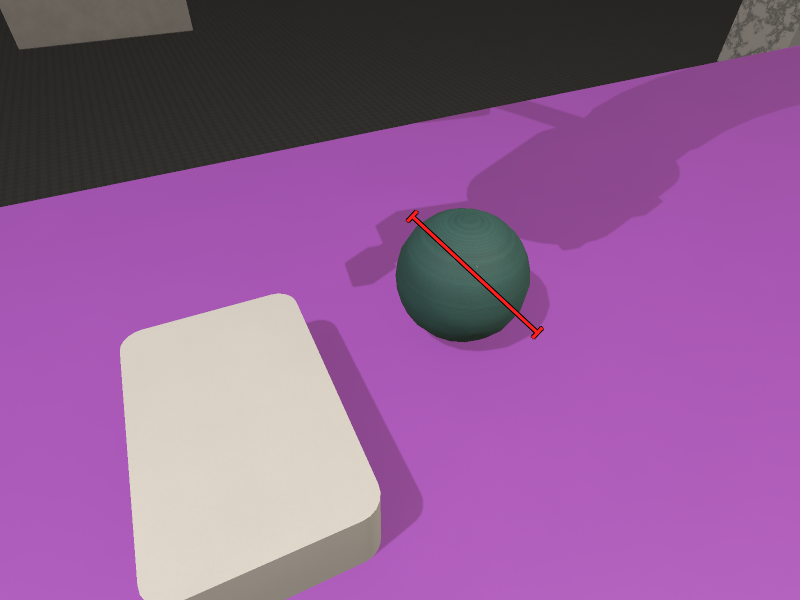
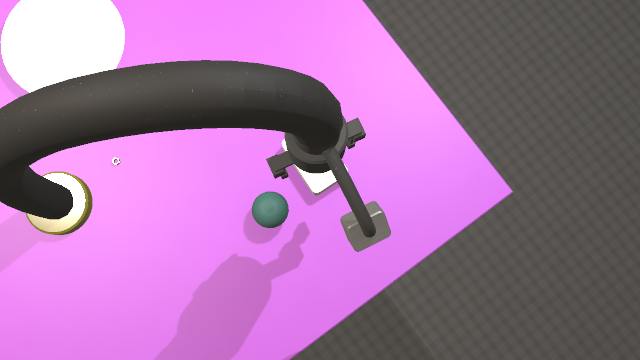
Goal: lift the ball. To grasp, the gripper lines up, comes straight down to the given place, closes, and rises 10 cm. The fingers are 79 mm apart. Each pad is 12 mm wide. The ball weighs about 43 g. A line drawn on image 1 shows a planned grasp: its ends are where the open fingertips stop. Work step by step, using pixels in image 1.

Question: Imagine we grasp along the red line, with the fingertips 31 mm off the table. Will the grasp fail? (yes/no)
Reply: Open fingertips: [412, 216] and [537, 332]
Way in: clear.
The fingers overlap it by 20 mm from their tips.
Width at the pads: 49 mm
Once gripped, the pads press on it about 10° from head-on.
Weight: about 43 g
Center of mass: [461, 275], 0 mm horizontally from the middle of where it's gripped
The pads can hold that.
Answer: no
